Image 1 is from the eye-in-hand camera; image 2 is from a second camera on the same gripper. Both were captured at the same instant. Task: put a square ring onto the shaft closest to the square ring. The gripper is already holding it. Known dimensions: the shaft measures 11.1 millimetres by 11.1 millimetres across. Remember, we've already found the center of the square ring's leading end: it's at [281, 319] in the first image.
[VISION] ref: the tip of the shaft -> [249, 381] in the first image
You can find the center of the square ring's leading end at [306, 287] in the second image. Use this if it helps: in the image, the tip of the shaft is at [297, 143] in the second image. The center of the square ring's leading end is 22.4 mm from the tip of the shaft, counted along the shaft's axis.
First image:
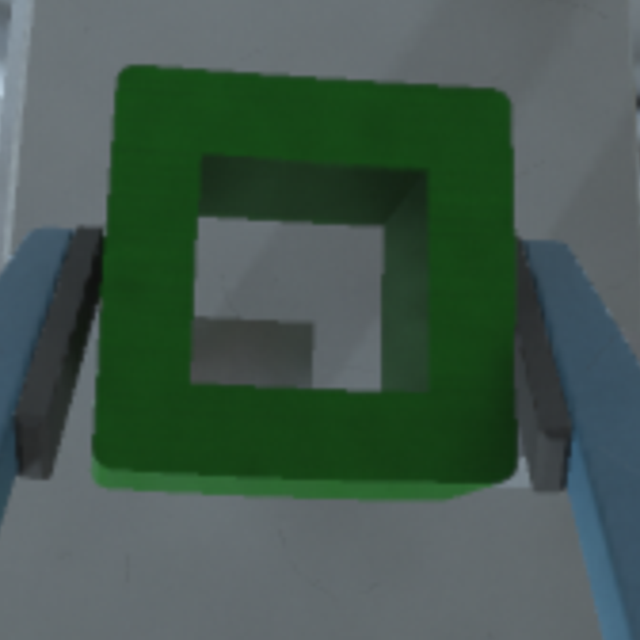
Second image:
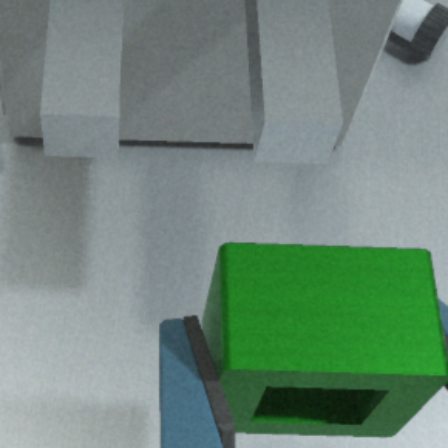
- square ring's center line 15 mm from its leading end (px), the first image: [310, 276]
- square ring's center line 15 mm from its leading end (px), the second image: [315, 397]
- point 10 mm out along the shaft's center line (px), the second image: [302, 202]
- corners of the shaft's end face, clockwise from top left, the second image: [265, 120], [343, 122], [327, 163], [254, 161]
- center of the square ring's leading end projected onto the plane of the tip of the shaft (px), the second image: [294, 148]
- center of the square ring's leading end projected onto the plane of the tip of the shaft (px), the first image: [250, 365]
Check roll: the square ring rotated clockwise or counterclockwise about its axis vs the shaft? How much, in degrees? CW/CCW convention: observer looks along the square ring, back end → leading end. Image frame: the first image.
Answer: 0 degrees
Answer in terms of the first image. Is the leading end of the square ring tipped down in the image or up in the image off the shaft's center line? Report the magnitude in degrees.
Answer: 0 degrees
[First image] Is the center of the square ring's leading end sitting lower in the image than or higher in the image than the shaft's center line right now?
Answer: higher
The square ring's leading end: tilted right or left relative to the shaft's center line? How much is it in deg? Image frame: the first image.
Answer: 0 degrees
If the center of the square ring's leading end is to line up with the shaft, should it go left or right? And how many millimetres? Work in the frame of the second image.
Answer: right, 0.4 mm
